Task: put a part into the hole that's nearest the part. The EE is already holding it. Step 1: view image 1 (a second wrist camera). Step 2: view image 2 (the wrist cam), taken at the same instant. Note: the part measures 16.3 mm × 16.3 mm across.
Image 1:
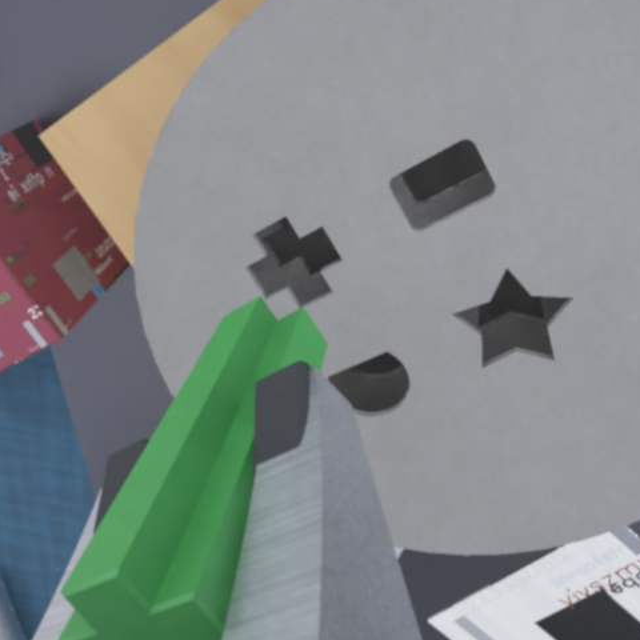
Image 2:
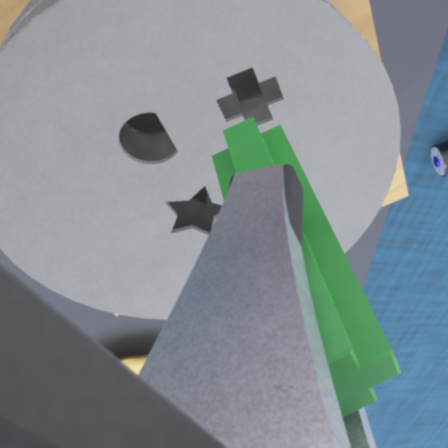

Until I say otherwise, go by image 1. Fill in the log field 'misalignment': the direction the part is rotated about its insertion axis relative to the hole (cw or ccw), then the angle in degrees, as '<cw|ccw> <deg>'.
ccw 1.9
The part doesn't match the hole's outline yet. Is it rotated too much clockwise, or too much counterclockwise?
It's rotated too much counterclockwise.
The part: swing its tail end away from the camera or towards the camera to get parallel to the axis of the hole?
away
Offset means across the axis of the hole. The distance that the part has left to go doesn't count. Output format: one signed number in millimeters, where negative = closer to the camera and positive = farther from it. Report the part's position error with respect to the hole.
3.3
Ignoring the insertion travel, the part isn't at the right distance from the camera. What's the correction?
Bring it closer to the camera.
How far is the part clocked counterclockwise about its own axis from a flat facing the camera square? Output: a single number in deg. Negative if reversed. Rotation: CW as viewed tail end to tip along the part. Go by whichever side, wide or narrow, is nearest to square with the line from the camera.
-35.8
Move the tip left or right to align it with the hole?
left
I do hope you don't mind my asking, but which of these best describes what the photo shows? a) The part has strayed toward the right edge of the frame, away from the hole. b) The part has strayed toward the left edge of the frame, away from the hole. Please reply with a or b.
a
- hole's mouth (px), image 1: (293, 264)
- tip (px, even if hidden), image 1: (271, 347)
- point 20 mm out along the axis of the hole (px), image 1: (270, 314)
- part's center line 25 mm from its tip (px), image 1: (233, 437)
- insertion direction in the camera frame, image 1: [0.22, -0.50, 0.84]
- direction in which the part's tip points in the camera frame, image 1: [0.21, -0.47, 0.86]
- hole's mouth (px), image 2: (250, 99)
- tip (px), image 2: (251, 150)
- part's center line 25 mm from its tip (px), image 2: (280, 225)
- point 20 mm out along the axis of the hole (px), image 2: (265, 140)
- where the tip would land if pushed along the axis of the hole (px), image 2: (235, 100)
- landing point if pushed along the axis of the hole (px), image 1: (297, 284)
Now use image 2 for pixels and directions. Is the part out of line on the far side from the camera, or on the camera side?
On the camera side, 1.1 mm.
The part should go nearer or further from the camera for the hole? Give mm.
Further, 1.1 mm.
